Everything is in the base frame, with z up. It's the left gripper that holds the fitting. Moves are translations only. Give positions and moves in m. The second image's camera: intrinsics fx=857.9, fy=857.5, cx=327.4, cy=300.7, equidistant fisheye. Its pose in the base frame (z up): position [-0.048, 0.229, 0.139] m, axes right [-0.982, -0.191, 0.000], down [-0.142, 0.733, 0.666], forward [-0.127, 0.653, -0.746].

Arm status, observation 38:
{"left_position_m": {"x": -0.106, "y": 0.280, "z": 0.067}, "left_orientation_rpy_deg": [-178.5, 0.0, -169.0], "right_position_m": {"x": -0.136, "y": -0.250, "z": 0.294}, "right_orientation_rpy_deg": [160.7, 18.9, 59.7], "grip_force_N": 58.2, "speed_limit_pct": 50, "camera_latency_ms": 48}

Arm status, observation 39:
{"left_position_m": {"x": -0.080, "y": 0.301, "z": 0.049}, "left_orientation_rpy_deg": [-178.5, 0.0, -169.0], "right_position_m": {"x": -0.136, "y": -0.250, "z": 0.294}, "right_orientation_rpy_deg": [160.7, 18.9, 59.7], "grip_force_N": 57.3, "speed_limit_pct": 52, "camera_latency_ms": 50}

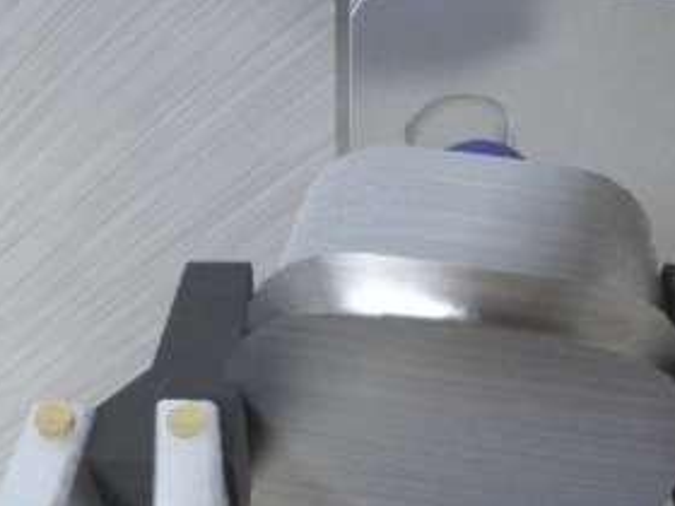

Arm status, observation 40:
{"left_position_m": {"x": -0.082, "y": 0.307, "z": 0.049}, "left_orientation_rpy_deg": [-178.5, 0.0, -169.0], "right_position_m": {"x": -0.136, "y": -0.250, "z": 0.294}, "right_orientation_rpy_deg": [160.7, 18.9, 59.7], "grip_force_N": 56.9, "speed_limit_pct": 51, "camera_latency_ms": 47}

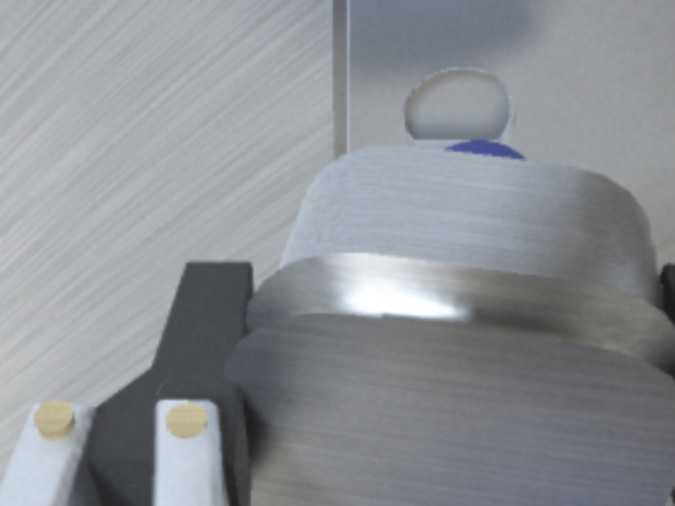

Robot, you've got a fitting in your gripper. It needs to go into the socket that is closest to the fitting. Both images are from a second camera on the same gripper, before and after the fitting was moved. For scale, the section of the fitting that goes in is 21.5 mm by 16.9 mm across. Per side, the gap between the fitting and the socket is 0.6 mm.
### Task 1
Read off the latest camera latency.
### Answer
47 ms
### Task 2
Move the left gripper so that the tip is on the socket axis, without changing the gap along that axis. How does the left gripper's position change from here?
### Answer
{"x": -0.001, "y": 0.003, "z": 0.000}
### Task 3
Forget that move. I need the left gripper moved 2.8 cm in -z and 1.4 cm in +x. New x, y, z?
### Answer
{"x": -0.068, "y": 0.307, "z": 0.021}
